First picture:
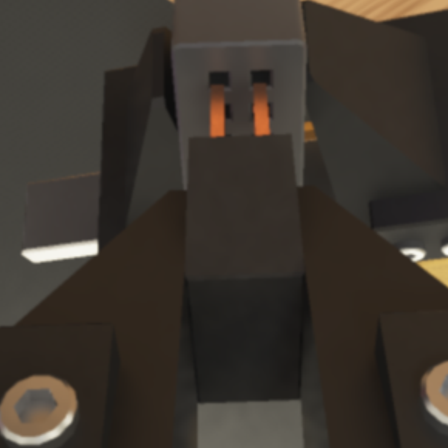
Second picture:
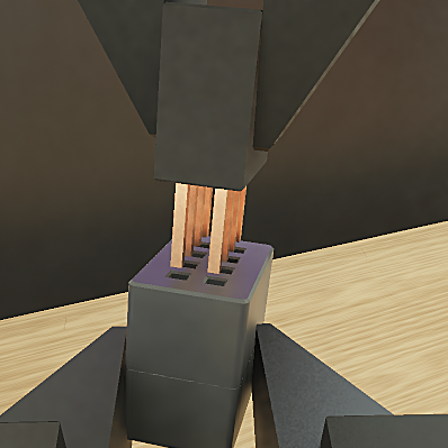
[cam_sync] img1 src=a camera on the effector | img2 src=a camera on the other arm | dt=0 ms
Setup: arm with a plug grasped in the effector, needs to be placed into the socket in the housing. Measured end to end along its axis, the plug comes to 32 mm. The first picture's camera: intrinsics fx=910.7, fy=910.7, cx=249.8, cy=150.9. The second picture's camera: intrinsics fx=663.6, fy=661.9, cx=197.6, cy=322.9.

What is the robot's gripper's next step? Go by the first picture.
It's lined up and straight, so slide it straight in.

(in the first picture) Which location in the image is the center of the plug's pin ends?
(240, 136)

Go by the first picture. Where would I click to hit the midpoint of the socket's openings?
(241, 128)

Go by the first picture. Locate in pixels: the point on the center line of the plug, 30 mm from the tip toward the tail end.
(246, 332)

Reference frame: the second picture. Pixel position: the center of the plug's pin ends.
(208, 252)

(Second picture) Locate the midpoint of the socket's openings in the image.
(208, 261)

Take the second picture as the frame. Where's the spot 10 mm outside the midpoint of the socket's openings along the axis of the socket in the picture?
(215, 193)

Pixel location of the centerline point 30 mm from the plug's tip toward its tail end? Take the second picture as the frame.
(228, 23)

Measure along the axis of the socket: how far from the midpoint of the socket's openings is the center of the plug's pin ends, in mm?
1.4 mm

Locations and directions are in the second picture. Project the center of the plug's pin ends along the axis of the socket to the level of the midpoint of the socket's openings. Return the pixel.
(207, 261)

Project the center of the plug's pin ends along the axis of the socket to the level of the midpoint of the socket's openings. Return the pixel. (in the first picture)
(239, 129)
